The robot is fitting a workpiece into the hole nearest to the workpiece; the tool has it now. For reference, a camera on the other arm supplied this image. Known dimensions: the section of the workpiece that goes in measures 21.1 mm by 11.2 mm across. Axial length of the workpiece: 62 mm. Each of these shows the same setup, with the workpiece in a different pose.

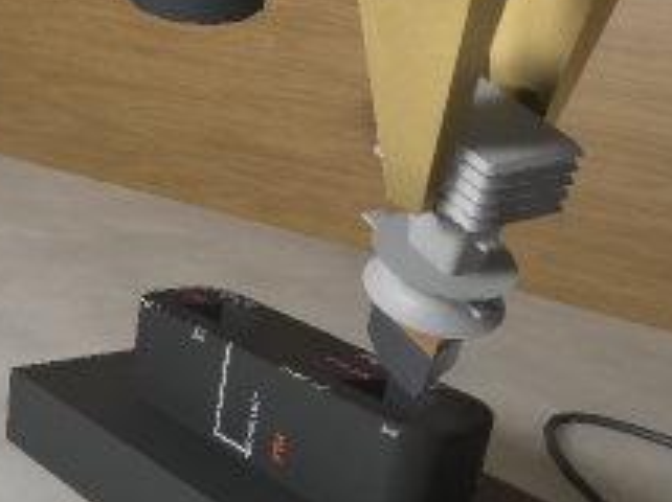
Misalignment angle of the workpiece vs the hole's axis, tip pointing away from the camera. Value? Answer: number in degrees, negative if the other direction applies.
20.0
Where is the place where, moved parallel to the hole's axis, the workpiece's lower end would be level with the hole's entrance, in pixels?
[400, 414]

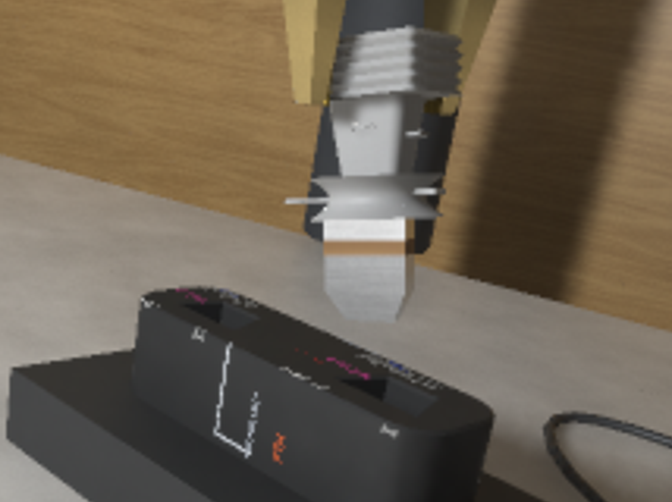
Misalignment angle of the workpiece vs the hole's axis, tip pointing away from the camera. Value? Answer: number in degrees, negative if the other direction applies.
-10.0
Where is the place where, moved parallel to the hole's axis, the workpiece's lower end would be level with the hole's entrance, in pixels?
[364, 383]
